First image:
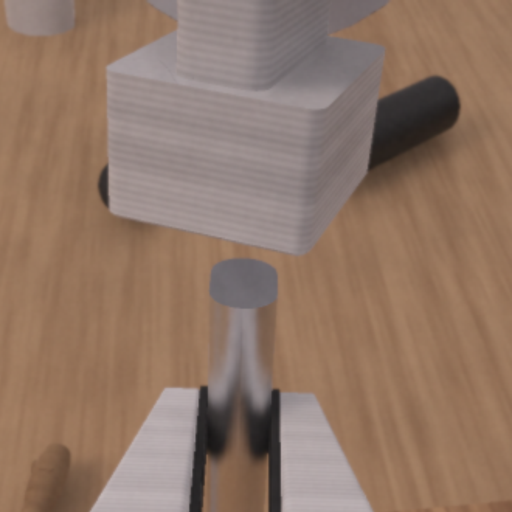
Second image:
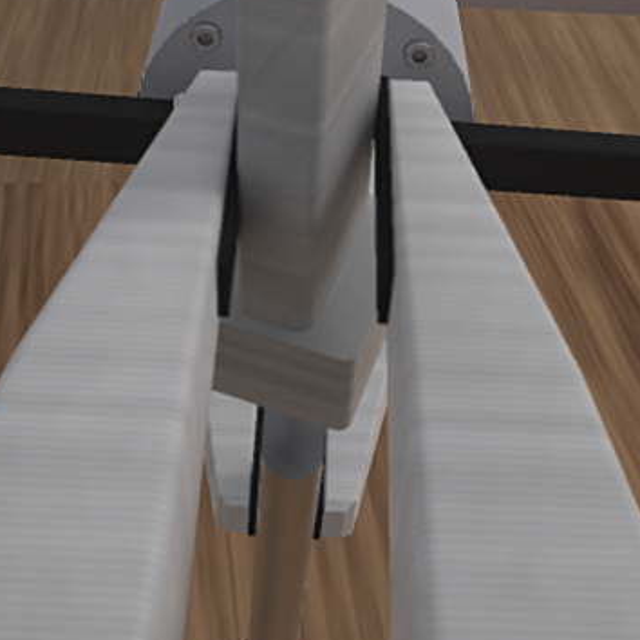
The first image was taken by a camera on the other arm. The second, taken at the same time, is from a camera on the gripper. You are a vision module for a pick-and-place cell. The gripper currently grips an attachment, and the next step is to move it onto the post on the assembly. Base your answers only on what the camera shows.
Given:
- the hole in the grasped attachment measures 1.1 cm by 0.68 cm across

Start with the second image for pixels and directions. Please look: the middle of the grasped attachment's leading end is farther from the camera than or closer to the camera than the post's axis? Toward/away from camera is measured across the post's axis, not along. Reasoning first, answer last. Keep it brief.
The second image: leading end at [302, 329], post at [293, 434]
The first image: leading end at [247, 192], post at [243, 282]
Let g be the gap along the axis, d the offset away from the second image's camera, and s the offset to the right in the second image
s ≈ -0.2 mm
In the second image it looks 10.5 mm out along the axis: 0.56 g + 0.83 d = 10.5
In the first image it looks 7.6 mm out along the axis: 0.89 g - 0.45 d + 0.02 s = 7.6
Solving: g = 11.1 mm, d = 5.1 mm
Final answer: Farther

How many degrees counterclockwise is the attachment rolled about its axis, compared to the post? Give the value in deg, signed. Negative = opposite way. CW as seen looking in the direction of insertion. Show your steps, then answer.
Across its leading end, its midline runs from [227, 306] to [380, 353]
Matched to the post, that would run from [221, 325] to [383, 332]
So it's rolled about 18° clockwise
Final answer: -18

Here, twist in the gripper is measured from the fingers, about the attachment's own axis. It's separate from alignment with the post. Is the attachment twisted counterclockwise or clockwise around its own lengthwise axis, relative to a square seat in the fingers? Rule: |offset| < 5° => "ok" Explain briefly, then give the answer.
Across its leading end, its midline runs from [227, 306] to [380, 353]
Square in the fingers, that would run from [221, 325] to [383, 332]
So it's rolled about 18° clockwise
Final answer: Clockwise

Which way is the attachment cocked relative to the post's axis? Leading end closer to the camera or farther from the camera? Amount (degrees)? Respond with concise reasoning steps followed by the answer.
If it were straight, the attachment would be seen about 39° from end-on
It's seen about 39° from end-on
Its back end leans 39 - 39 = 0°
Final answer: 0°

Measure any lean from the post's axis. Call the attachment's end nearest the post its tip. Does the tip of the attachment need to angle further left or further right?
Further left

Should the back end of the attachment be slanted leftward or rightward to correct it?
It should be slanted rightward.
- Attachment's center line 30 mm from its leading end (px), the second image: [313, 101]
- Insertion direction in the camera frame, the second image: [-0.09, 0.74, 0.66]
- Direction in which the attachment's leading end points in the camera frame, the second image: [-0.06, 0.74, 0.66]
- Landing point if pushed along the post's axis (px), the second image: [296, 393]
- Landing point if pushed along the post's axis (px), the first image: [242, 307]

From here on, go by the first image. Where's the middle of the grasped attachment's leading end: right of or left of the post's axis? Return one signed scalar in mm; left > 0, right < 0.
0.0

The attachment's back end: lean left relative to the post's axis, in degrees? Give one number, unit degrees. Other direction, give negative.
-2

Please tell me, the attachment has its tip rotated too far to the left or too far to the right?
Too far to the left.
